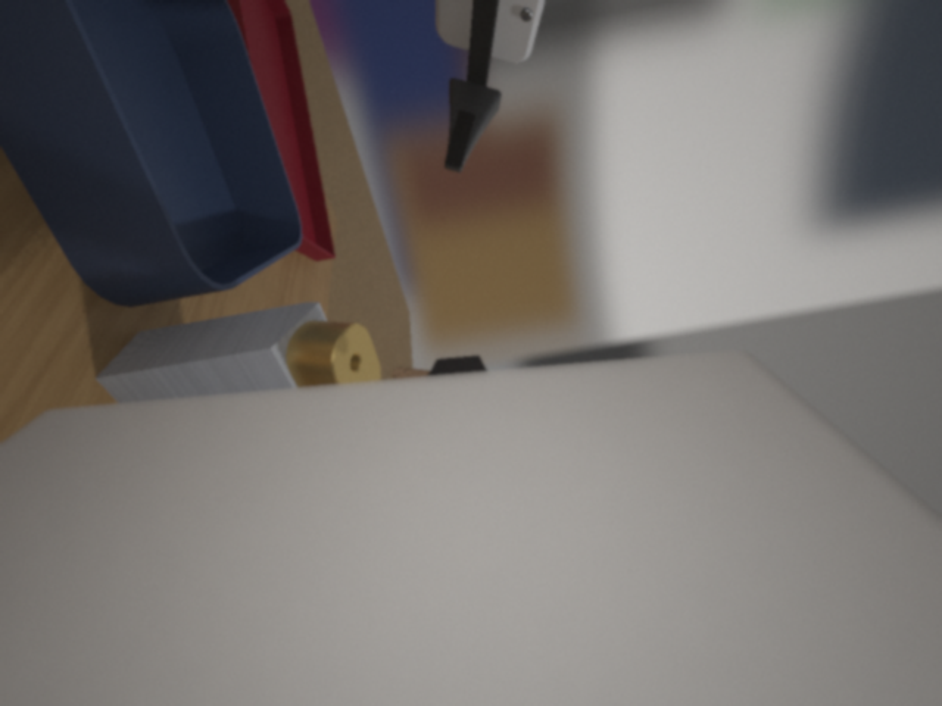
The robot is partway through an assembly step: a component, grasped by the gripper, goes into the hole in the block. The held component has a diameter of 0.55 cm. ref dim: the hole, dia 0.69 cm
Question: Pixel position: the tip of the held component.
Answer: (394, 373)
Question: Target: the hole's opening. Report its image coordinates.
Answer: (356, 362)
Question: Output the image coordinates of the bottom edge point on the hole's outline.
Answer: (355, 371)
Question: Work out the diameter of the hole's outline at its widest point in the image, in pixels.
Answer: 18 px
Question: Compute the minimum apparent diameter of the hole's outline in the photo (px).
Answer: 10 px
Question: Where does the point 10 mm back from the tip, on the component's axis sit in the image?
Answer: (419, 376)
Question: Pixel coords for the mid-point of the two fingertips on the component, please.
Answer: (460, 374)
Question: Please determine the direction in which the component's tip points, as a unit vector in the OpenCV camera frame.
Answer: [-0.94, -0.10, 0.34]
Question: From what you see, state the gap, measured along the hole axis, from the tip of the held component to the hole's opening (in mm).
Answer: 19 mm
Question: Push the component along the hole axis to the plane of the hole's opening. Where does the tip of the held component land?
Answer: (351, 368)
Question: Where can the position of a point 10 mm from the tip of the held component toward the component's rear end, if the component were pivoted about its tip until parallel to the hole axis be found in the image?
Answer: (419, 376)
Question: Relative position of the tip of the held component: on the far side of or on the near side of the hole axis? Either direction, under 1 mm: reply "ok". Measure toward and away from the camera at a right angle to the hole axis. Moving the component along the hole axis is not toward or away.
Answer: Near side
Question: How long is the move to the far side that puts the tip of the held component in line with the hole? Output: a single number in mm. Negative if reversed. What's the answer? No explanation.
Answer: 2
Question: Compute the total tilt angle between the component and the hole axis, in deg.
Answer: 0°
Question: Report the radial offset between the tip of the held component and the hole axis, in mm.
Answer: 3 mm
